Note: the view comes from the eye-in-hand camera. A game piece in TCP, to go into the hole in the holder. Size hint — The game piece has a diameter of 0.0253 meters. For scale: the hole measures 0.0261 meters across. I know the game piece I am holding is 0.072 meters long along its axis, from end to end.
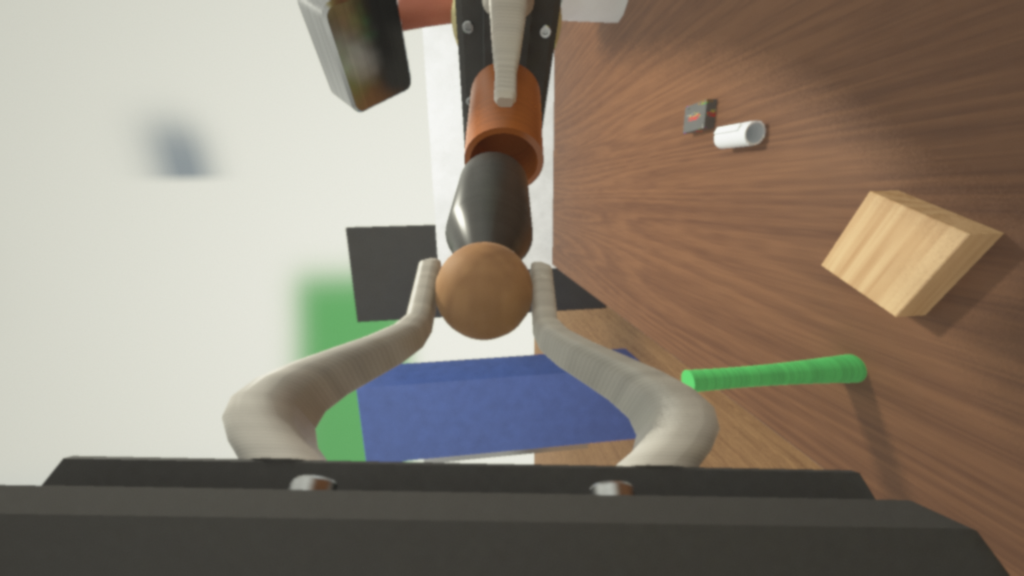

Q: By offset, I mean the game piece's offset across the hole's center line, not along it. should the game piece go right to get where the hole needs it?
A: yes
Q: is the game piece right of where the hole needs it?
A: no
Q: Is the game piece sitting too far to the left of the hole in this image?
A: Yes
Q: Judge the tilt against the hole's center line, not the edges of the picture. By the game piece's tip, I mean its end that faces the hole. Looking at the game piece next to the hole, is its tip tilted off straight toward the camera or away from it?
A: Its tip is tilted off away from the camera.
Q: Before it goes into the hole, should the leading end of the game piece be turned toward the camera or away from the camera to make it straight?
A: toward
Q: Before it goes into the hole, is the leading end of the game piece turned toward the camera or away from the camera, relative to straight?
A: away
